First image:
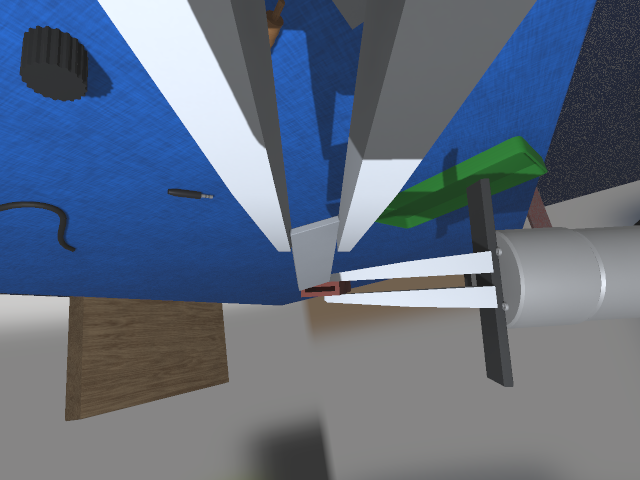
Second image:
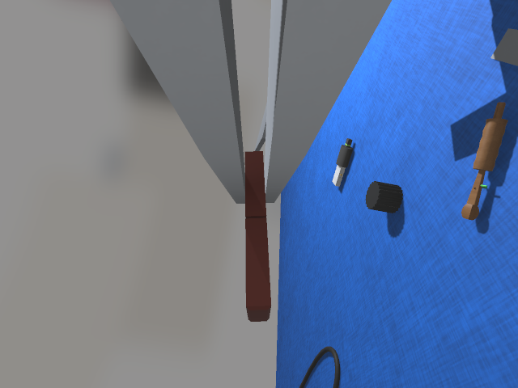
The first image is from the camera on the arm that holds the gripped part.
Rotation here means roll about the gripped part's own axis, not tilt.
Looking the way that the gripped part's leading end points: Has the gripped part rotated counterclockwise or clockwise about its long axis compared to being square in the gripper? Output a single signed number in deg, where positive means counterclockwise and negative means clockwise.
18
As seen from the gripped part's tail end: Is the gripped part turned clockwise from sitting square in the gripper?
no
